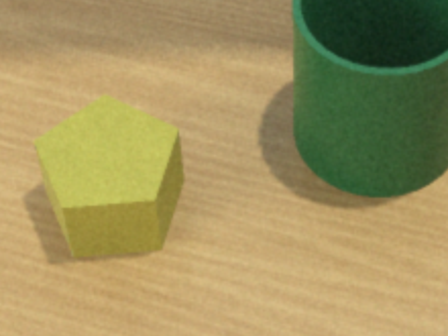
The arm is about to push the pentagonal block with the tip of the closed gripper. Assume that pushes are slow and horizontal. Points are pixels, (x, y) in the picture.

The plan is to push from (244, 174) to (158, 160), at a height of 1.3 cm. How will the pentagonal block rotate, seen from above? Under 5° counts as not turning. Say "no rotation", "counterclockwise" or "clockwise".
counterclockwise
